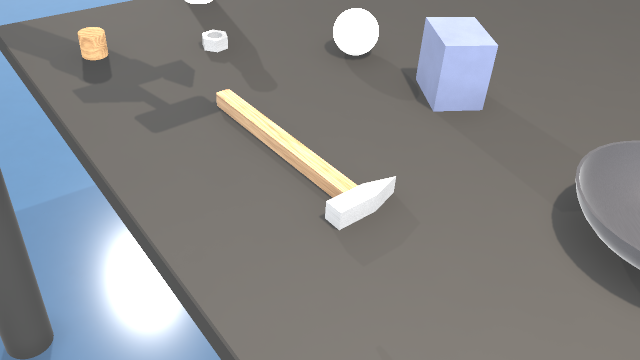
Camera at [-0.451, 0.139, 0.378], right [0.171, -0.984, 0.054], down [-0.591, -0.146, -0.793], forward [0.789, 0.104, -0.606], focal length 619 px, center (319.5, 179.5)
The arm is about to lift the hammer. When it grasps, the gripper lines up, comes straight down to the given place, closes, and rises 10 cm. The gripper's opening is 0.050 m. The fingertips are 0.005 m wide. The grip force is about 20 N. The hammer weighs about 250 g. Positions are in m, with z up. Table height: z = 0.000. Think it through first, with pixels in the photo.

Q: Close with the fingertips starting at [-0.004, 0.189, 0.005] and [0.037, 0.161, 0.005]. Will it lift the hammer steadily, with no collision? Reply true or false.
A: Open fingertips: [327, 206] and [361, 184]
Their height above the table: 0.005 m
Way in: clear.
The fingers overlap it by 0.011 m from their tips.
Width at the pads: 0.018 m
Once gripped, the pads press on it about 5° from head-on.
Weight: about 250 g
Center of mass: [344, 191], 0.003 m horizontally from the middle of where it's gripped
The pads can hold that.
Answer: true
